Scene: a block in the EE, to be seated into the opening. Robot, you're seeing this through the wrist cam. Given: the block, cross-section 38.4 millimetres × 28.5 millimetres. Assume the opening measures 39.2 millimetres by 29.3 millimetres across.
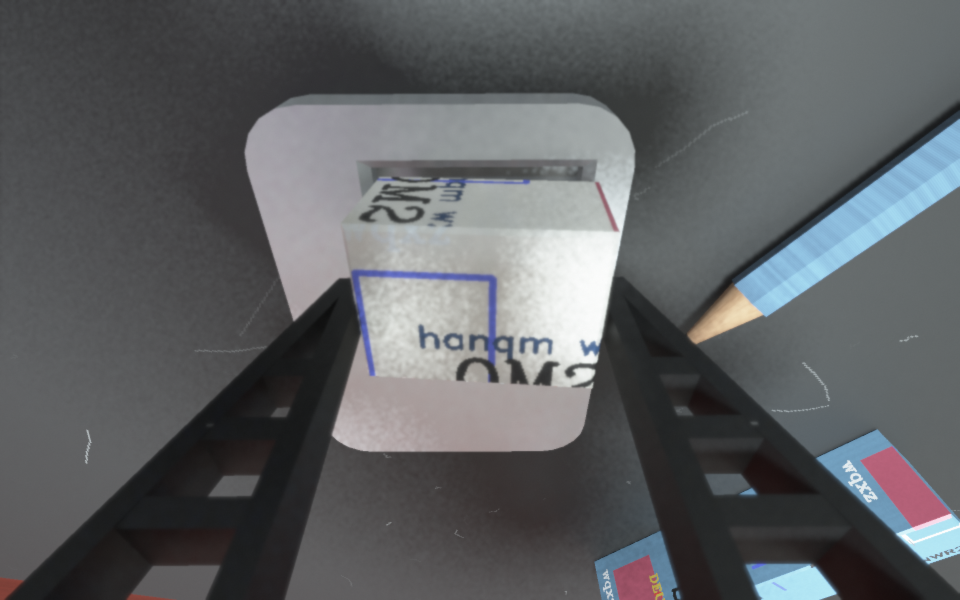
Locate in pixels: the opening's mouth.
(477,242)
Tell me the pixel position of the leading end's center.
(487,250)
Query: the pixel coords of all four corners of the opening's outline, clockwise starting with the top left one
(368,171), (585,170), (567,301), (388,302)
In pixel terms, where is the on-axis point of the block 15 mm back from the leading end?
(481,291)
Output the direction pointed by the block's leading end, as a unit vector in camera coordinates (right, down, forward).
[0.08, -0.54, 0.84]
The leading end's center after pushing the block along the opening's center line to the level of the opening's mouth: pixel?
(487,242)
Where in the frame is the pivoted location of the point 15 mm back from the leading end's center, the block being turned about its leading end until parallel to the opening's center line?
(488,294)
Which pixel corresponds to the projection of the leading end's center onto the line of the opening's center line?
(477,251)
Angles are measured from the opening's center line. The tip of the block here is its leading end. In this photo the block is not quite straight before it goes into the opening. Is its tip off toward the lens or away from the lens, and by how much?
Away from the lens, 3°
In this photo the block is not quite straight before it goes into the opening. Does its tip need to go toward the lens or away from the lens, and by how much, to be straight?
Toward the lens, 3°
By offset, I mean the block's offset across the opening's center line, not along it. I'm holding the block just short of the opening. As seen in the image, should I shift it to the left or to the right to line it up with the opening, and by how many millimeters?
To the left, 1.9 mm
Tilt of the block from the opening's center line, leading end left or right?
Right
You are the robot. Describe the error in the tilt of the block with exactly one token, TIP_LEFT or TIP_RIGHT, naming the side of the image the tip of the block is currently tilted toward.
TIP_RIGHT
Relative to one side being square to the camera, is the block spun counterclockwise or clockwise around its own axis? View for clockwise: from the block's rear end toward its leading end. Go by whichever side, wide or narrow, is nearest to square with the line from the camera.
Counterclockwise
